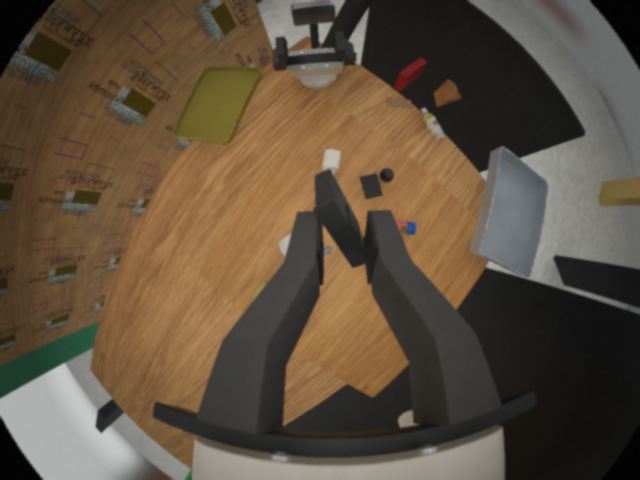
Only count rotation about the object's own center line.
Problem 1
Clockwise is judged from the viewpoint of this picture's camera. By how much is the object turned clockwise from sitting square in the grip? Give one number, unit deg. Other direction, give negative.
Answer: -24
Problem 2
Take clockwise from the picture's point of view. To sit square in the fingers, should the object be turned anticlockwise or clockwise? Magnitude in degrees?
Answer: Clockwise, 24 degrees
